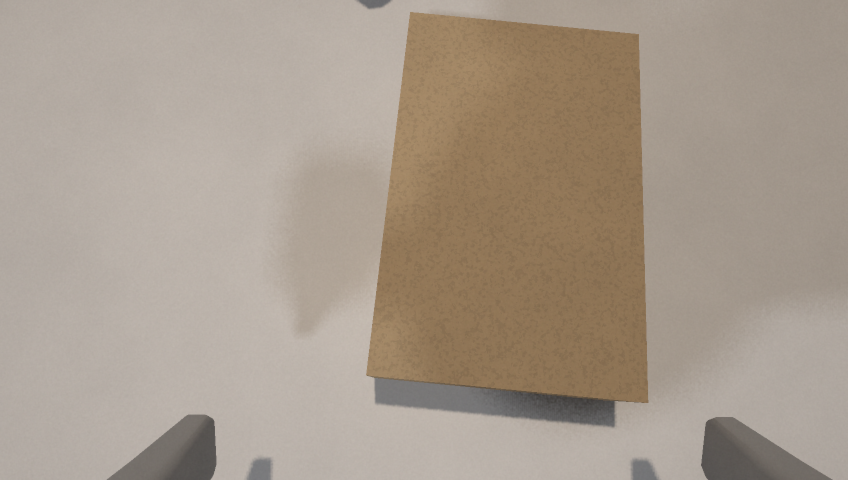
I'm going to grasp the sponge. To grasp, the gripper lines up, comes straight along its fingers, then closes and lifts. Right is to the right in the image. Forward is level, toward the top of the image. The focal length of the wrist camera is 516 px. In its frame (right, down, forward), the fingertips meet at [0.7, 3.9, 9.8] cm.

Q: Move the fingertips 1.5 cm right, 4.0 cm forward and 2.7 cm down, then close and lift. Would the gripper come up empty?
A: No.

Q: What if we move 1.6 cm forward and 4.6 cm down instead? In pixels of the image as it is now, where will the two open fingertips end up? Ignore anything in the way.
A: [282, 366] and [609, 368]

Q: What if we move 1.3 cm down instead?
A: [237, 436] and [670, 438]

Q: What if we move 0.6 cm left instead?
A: [183, 442] and [672, 444]
